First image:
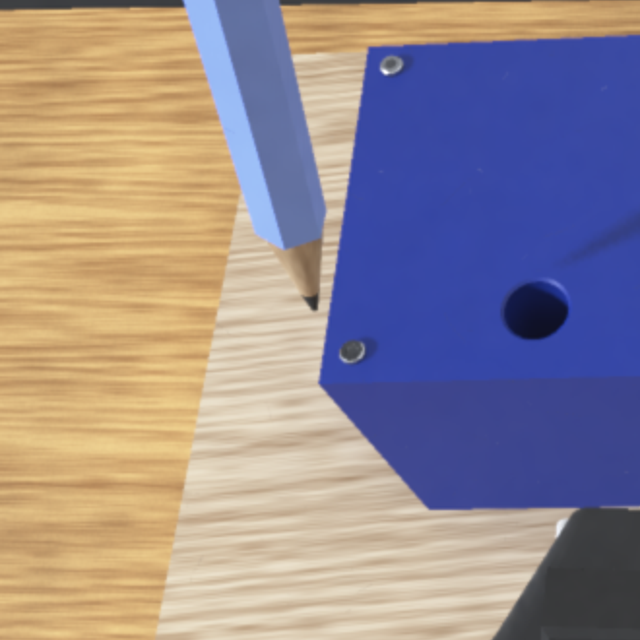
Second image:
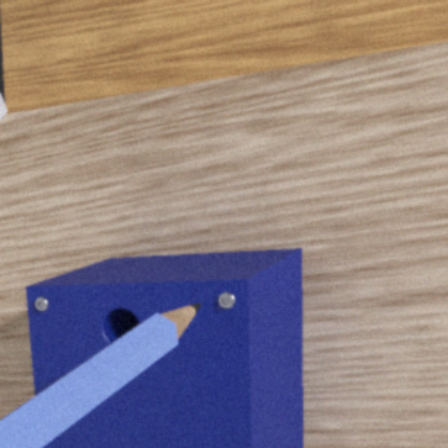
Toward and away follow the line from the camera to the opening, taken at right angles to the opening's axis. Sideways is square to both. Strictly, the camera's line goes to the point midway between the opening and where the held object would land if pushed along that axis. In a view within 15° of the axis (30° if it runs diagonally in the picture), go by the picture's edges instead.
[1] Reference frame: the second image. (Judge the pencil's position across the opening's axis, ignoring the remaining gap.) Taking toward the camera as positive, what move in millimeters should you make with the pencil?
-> -31 mm
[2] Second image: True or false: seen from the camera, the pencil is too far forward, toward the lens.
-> True
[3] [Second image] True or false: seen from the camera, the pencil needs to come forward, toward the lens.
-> False
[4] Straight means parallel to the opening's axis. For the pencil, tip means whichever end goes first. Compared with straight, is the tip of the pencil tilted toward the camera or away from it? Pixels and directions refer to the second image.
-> The tip is tilted 13° toward the camera.
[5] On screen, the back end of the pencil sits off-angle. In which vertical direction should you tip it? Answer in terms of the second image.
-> Up
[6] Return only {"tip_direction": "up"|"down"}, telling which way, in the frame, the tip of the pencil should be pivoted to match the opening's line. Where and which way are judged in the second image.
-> {"tip_direction": "down"}
